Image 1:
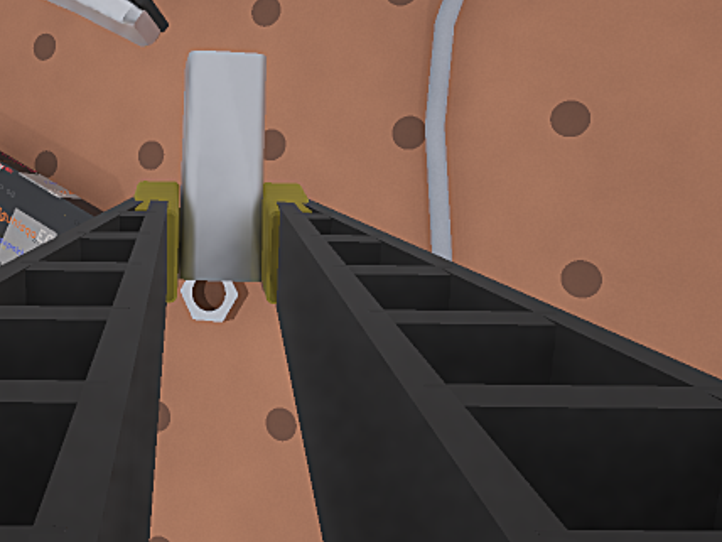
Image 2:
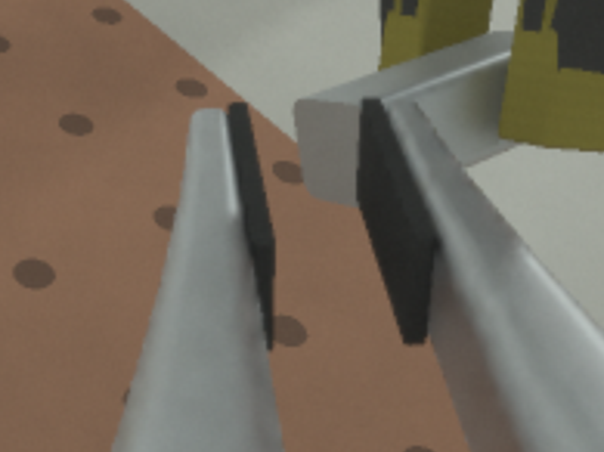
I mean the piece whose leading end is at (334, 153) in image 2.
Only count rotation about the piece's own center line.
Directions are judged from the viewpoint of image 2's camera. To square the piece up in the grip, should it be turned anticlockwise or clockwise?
clockwise
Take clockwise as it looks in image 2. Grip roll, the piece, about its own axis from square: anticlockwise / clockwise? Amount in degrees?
5° anticlockwise
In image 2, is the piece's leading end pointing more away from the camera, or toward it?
toward
